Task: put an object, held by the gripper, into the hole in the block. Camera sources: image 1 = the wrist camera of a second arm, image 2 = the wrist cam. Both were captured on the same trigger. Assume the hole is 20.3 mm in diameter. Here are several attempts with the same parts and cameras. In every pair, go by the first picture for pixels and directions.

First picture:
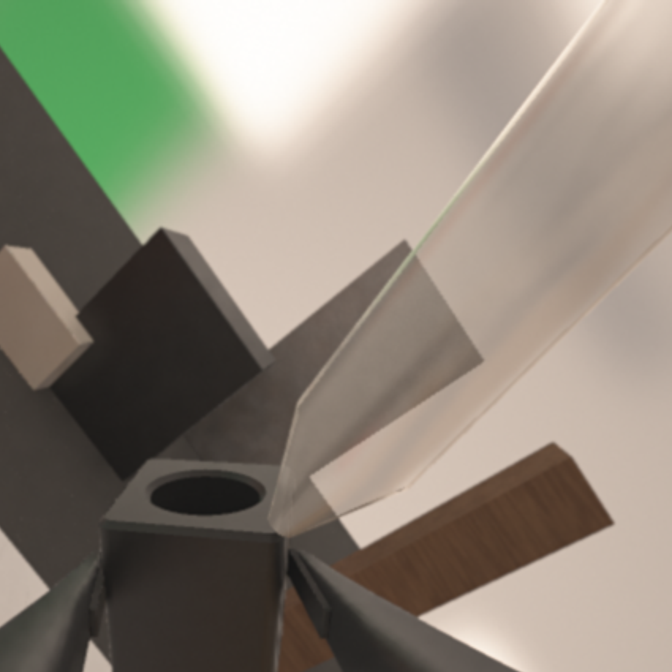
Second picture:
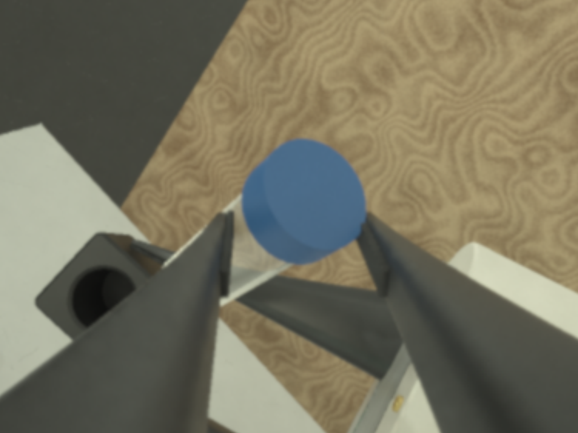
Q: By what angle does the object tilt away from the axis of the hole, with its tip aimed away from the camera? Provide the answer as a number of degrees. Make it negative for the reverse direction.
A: 11.9
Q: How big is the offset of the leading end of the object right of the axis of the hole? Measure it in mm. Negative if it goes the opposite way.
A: 13

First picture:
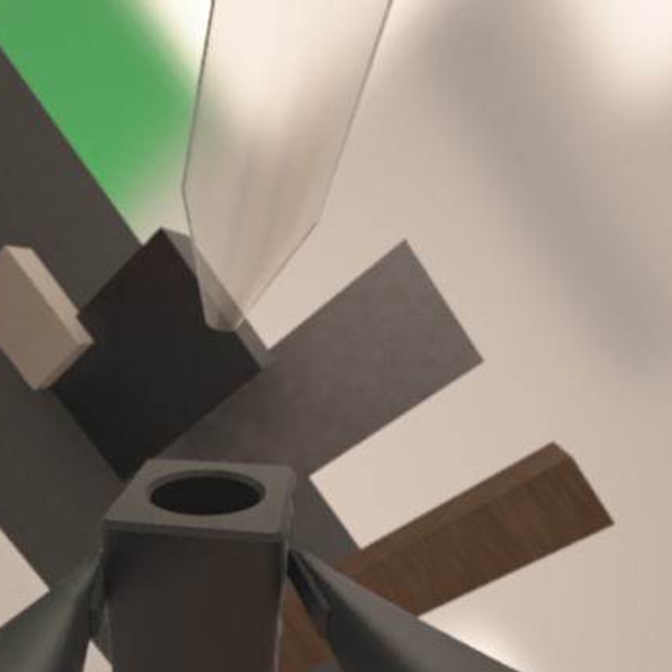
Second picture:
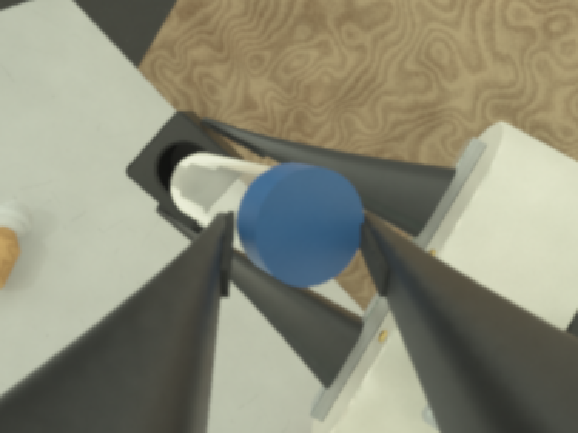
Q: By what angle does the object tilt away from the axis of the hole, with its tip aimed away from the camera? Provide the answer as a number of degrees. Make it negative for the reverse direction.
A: 18.9
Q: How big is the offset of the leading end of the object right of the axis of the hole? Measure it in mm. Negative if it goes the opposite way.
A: 2

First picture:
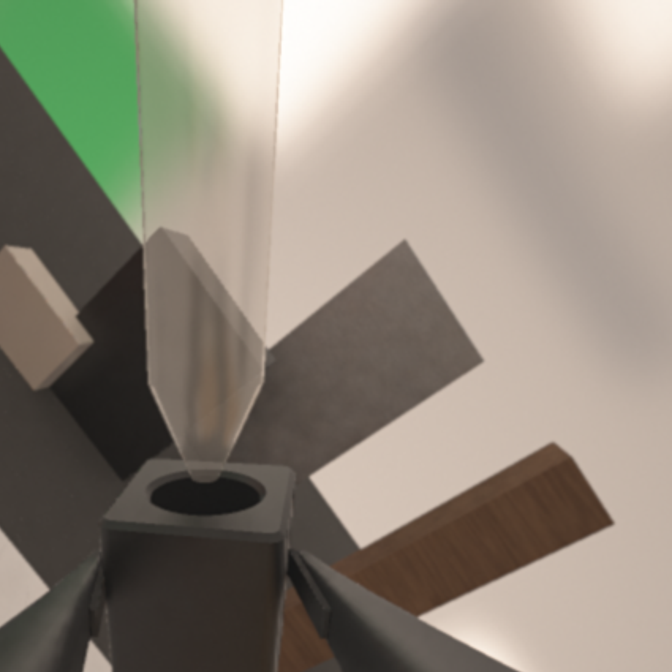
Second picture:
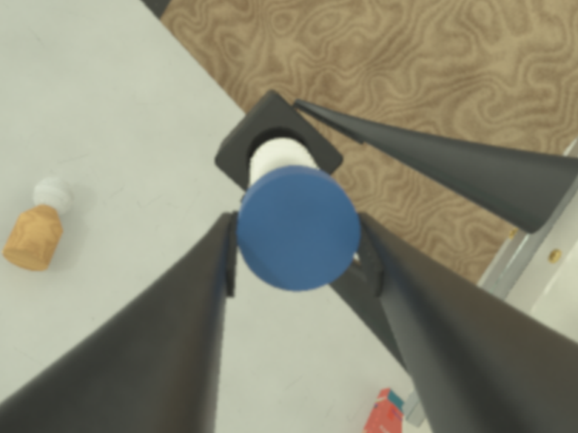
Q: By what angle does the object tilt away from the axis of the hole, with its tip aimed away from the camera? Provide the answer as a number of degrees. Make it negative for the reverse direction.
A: 0.0
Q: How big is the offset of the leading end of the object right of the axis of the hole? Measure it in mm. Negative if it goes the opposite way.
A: 0
